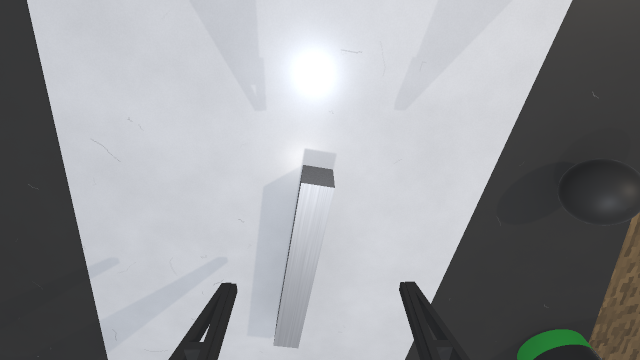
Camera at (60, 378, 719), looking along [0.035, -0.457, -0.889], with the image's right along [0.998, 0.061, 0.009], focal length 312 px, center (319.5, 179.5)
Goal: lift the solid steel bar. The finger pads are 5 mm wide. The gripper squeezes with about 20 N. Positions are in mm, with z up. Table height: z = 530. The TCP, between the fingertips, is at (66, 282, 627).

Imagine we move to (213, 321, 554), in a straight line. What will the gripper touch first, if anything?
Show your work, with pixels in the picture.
Path of the gripper's tip: (318, 286) to (580, 148)
Height above the table: 97 mm to 24 mm
Nothing is in the way.
Answer: Nothing
